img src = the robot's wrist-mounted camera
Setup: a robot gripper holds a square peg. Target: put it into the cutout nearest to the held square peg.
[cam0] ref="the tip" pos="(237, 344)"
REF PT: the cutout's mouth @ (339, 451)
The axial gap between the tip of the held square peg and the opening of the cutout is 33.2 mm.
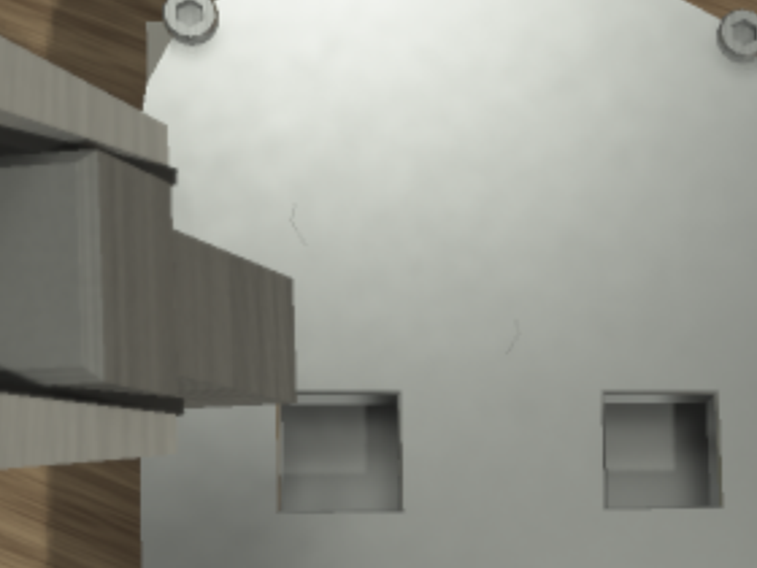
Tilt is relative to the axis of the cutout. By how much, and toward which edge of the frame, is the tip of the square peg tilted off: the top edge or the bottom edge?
6° toward the top edge
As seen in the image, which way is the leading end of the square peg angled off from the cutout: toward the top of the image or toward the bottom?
top
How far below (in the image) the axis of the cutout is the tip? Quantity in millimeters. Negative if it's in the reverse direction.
-3.9
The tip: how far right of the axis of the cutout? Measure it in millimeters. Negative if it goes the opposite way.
-8.4
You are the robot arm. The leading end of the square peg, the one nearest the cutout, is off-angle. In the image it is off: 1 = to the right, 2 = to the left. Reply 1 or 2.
1
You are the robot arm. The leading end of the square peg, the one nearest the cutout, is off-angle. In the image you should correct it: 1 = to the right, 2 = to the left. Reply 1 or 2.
2
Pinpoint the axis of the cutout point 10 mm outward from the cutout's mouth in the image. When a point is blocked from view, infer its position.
(338, 436)
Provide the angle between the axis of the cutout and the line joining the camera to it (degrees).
9°
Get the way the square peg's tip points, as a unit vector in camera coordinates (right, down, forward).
[0.15, 0.00, 0.99]
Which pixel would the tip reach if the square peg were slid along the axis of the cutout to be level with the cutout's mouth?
(258, 412)
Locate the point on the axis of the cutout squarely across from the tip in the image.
(334, 391)
